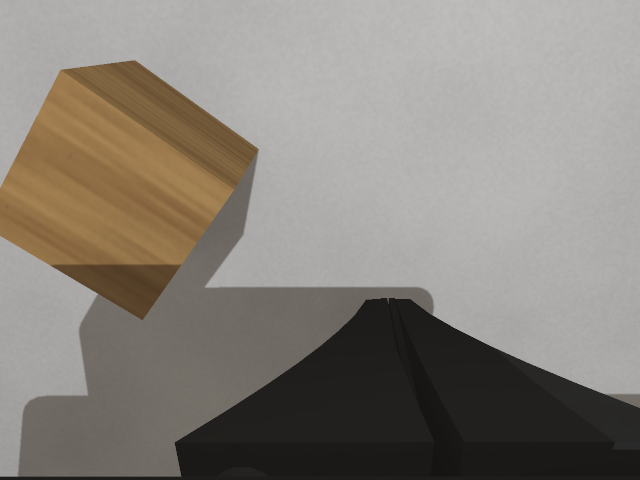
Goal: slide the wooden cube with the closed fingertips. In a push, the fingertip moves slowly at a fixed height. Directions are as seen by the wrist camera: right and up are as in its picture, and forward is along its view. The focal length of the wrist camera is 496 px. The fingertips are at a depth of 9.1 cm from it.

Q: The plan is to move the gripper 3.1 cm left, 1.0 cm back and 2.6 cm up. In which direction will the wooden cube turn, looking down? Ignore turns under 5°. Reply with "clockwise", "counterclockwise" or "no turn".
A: counterclockwise
